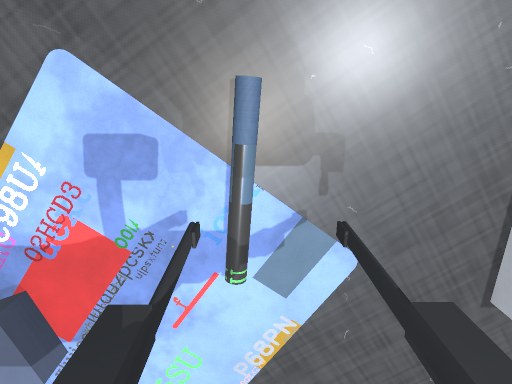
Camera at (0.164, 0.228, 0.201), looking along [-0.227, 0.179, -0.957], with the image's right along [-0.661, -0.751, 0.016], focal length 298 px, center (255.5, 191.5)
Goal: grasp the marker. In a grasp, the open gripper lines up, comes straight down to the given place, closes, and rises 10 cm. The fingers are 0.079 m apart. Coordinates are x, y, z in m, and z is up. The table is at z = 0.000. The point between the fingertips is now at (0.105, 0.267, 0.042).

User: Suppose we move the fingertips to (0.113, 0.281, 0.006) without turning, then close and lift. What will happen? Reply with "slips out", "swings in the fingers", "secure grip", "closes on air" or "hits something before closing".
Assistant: secure grip

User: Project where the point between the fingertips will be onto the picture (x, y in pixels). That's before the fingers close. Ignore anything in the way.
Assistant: (242, 212)

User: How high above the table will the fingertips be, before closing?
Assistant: 0.006 m

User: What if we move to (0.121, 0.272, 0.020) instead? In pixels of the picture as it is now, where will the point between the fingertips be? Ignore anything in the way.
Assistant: (244, 201)

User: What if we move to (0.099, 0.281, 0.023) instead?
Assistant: (256, 235)

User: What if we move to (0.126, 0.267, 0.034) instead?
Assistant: (245, 198)
